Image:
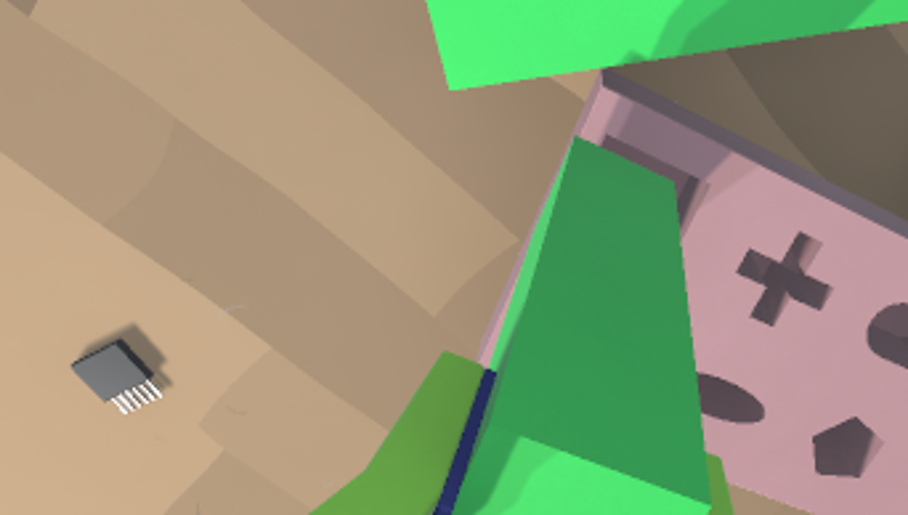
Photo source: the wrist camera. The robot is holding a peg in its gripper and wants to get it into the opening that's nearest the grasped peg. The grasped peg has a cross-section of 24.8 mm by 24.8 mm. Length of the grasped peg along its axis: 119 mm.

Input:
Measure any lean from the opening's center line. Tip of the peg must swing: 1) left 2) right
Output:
1
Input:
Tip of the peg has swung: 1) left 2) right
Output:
2
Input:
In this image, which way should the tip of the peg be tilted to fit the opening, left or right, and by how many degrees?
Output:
Left, 3 degrees
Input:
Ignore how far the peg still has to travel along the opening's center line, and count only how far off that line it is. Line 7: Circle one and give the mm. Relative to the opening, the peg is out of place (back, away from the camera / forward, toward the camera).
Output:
Forward, toward the camera, 5 mm
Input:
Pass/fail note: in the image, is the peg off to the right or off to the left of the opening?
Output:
Off to the left
